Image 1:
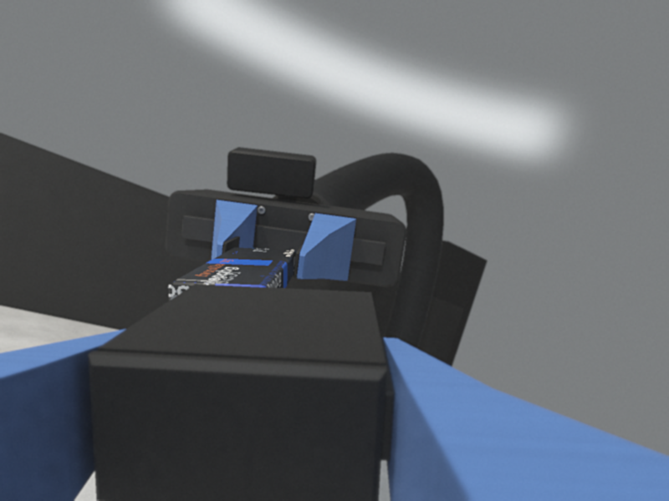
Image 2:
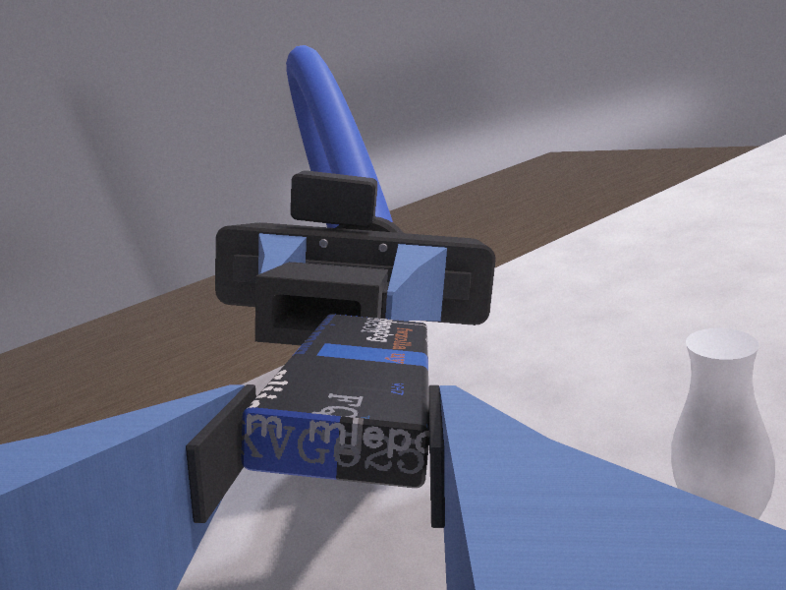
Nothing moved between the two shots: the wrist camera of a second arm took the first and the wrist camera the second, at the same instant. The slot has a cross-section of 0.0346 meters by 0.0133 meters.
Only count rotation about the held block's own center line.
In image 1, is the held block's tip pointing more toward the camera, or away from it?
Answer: Toward
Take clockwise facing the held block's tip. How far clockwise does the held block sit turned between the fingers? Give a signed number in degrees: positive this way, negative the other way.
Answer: -6
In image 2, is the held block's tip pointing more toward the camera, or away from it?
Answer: Away
